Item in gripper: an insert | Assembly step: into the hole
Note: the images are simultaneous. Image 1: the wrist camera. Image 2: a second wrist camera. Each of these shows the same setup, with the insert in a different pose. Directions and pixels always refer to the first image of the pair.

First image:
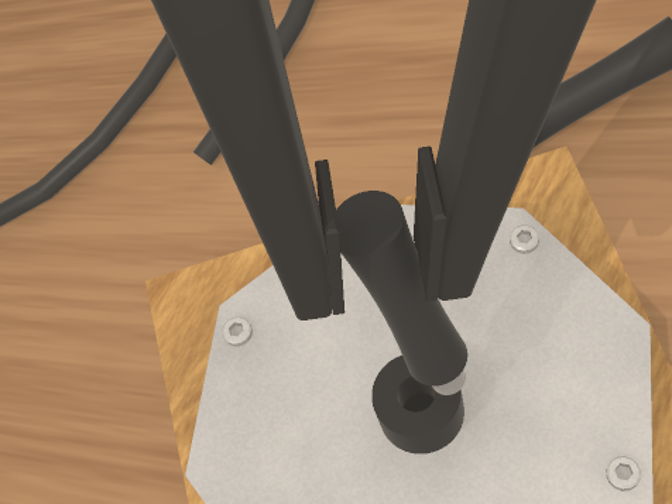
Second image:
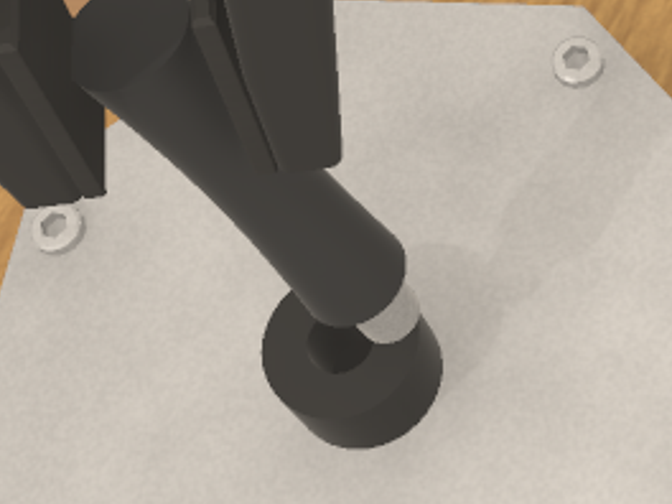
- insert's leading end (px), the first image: [448, 379]
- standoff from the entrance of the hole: 4.1 mm

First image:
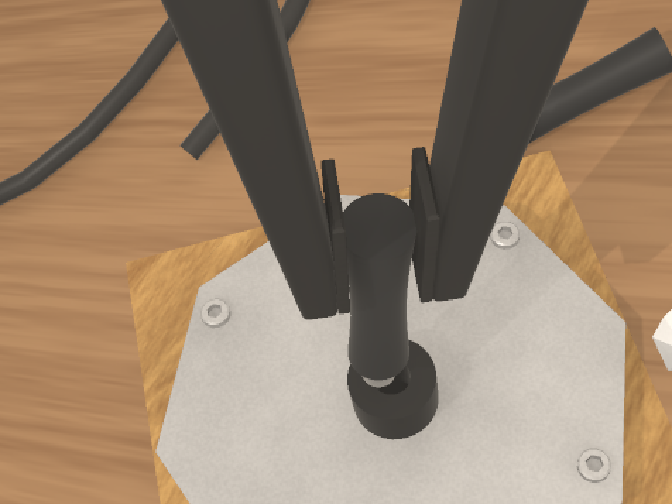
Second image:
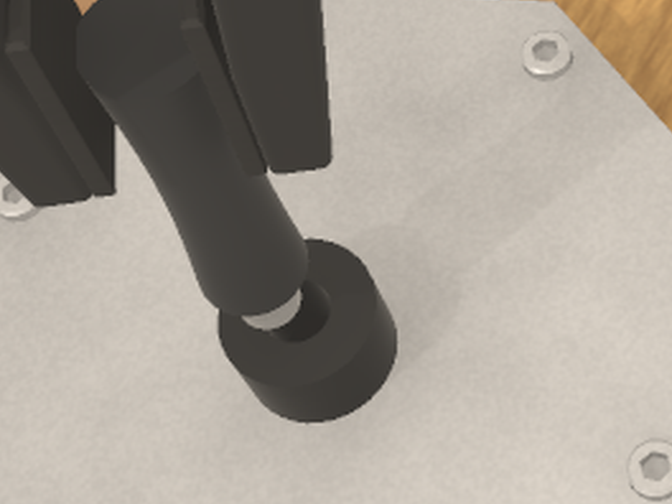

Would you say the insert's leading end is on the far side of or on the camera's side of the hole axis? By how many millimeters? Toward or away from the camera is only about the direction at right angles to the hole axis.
far side, 0.6 mm
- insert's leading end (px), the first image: [378, 371]
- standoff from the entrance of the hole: 2.6 mm

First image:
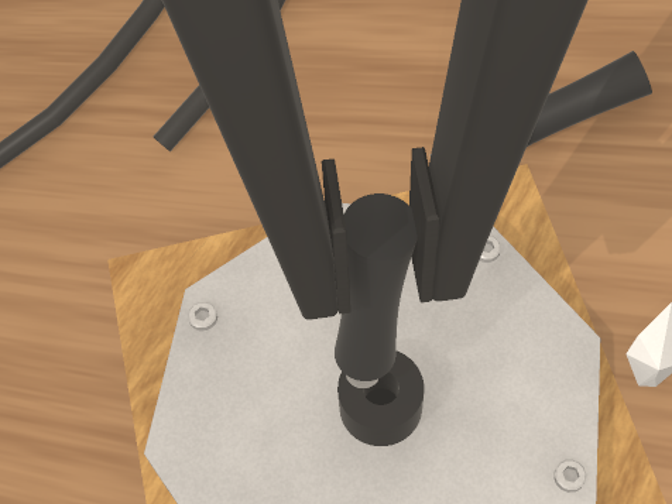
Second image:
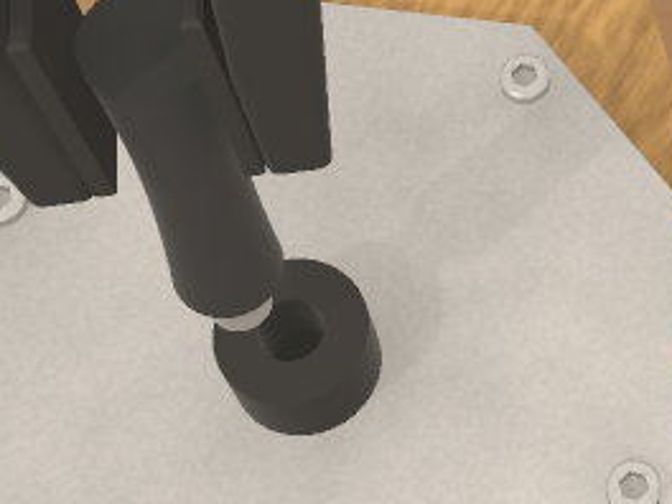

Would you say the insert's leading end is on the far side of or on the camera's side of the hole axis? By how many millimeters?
camera's side, 0.8 mm
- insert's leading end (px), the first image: [362, 372]
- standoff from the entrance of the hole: 10.2 mm

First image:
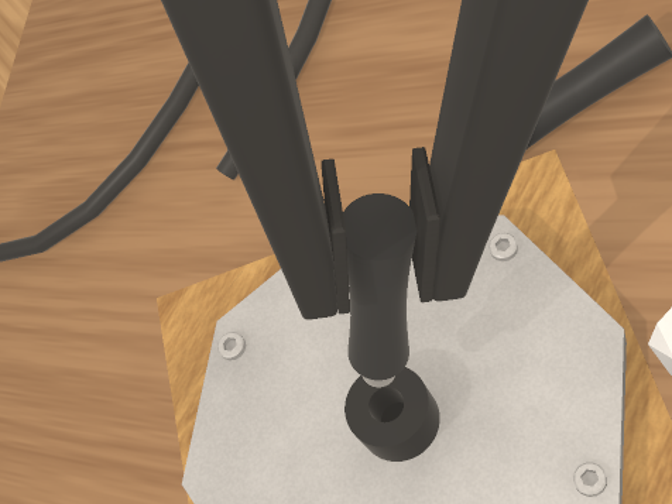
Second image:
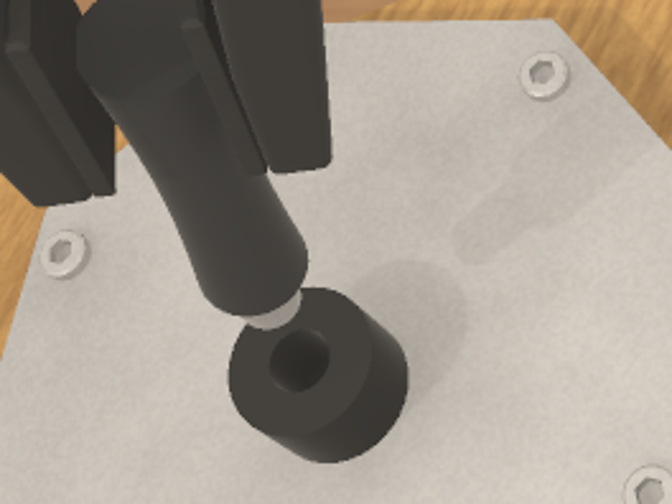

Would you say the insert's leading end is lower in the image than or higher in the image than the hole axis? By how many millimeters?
higher, 3.0 mm
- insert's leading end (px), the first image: [378, 371]
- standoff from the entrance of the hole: 11.5 mm

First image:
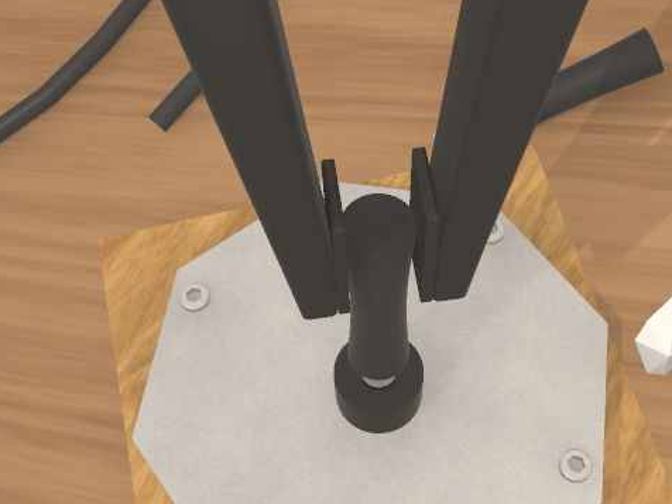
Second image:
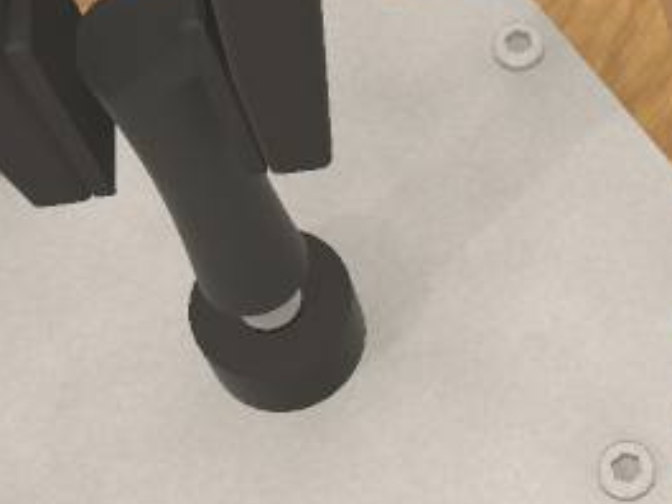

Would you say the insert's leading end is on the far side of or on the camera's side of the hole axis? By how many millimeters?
0.0 mm
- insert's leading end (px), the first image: [378, 371]
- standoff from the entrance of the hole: 0.2 mm

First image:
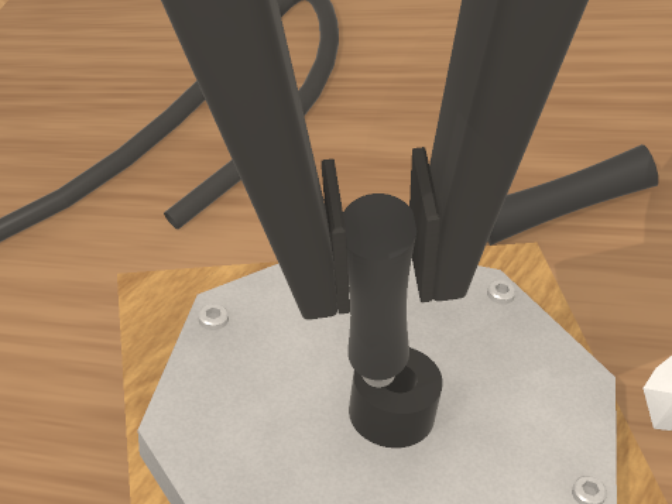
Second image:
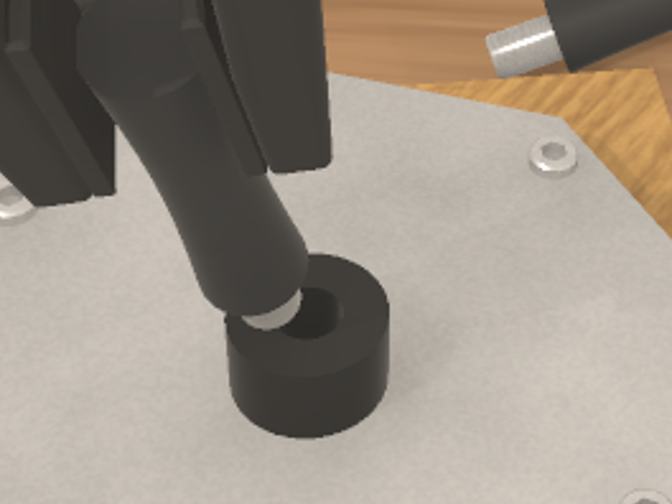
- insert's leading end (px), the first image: [378, 371]
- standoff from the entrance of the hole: 1.5 mm
